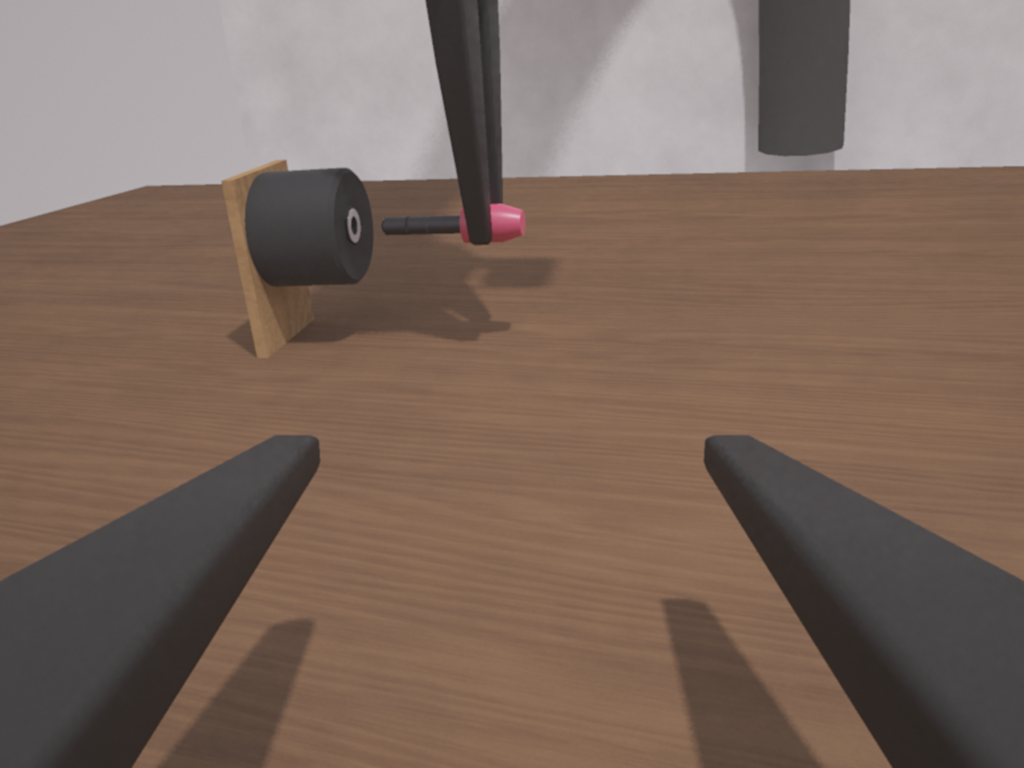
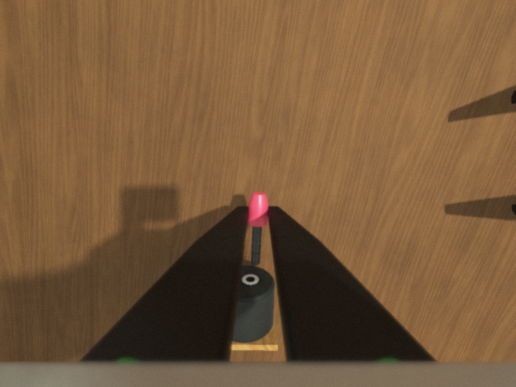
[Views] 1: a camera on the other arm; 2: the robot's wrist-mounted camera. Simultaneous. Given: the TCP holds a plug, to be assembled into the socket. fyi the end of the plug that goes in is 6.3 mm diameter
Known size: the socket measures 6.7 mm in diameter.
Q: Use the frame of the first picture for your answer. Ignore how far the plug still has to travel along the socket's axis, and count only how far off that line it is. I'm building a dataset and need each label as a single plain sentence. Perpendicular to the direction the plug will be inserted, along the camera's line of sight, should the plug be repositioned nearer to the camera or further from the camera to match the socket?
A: It should be repositioned further from the camera.
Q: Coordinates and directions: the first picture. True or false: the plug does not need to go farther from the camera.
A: False
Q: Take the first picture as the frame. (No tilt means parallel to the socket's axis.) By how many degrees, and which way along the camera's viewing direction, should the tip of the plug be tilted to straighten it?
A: 2° toward the camera
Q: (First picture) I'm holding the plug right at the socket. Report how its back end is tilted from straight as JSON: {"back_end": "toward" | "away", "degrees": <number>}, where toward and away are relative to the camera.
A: {"back_end": "toward", "degrees": 2}
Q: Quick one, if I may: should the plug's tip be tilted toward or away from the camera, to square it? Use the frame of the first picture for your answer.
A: Toward
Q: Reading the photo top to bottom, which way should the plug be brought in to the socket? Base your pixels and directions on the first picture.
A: Toward the top
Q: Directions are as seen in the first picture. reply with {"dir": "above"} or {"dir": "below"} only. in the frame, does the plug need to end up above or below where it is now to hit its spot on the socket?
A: {"dir": "above"}
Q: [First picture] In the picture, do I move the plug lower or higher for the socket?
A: Move it higher in the picture.
